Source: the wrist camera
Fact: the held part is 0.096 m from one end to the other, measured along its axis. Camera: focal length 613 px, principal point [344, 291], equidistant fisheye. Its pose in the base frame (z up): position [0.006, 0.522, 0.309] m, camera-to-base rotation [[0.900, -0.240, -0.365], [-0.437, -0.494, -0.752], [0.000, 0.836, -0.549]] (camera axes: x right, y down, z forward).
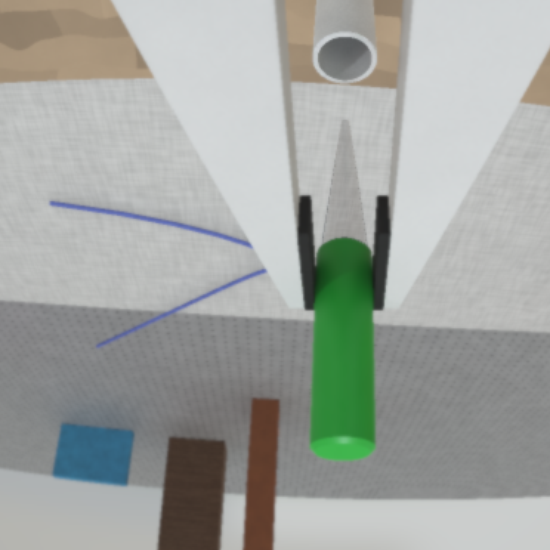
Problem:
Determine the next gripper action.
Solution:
It's lined up and straight, so guide it straight in.

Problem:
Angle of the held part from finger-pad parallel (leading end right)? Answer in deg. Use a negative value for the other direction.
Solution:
0

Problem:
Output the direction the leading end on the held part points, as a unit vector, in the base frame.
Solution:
[0.01, 0.00, -1.00]

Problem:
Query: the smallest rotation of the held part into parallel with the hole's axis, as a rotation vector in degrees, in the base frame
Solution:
[0, 0, 0]

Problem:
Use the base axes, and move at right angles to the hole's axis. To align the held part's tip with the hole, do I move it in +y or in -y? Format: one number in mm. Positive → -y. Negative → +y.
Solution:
0.1

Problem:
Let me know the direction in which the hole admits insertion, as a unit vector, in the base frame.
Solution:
[0.00, 0.00, -1.00]

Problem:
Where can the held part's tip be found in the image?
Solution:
[345, 122]

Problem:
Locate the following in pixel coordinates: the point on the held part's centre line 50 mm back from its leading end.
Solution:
[344, 264]

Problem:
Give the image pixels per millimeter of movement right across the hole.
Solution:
3.1

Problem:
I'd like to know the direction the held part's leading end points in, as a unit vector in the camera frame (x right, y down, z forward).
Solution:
[0.01, -0.84, 0.55]

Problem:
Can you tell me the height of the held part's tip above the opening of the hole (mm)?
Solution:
32.3 mm

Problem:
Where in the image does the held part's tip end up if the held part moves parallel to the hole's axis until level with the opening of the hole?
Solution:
[345, 58]
